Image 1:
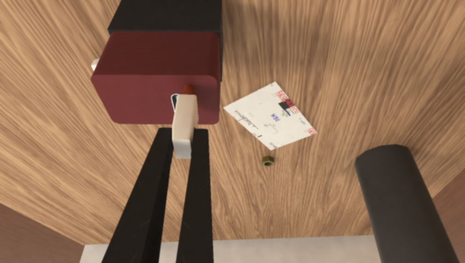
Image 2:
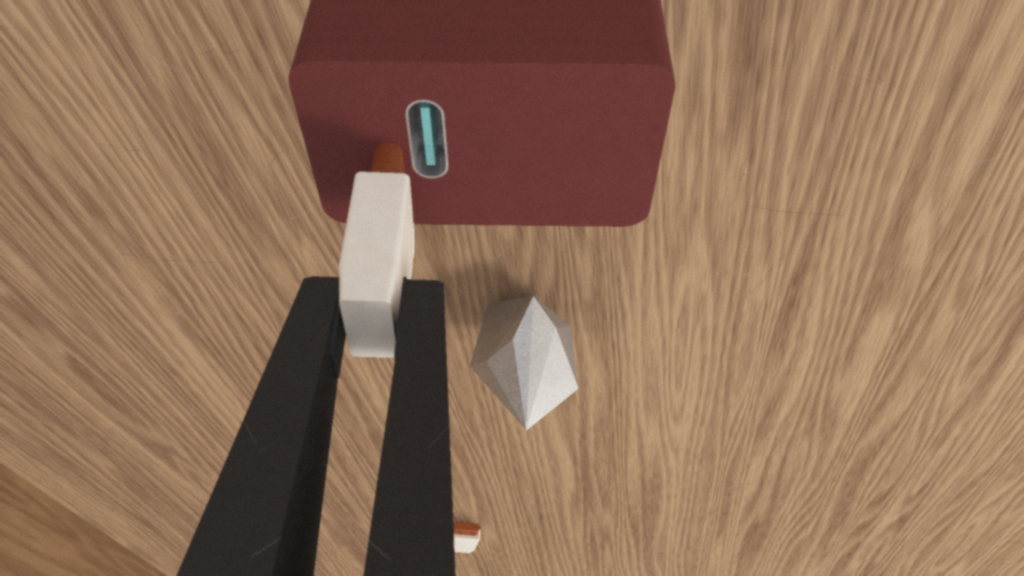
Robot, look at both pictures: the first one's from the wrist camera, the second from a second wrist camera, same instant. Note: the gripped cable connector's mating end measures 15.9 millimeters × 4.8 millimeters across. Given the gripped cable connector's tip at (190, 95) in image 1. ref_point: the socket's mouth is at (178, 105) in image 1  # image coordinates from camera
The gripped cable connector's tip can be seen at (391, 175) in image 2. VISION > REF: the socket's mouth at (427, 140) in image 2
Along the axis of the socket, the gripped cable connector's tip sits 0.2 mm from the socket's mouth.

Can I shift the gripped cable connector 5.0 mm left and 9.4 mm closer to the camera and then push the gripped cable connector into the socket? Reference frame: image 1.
Not yet. That move goes the wrong way. Roll the gripped cable connector 2 degrees counterclockwise, as seen from its back end. Move the gripped cable connector 5.0 mm left and 9.4 mm farther from the camera. Then slide it straight in.
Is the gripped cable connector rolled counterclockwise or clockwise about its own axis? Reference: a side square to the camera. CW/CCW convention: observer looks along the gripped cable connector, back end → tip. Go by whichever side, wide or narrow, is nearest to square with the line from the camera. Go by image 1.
counterclockwise
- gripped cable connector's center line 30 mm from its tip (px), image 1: (183, 143)
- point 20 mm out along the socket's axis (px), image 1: (173, 135)
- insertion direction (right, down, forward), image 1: [0.00, -0.80, 0.61]
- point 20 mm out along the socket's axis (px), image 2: (417, 229)
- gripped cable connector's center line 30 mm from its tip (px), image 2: (371, 313)
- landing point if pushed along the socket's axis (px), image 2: (391, 174)
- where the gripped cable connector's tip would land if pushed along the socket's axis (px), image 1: (190, 94)
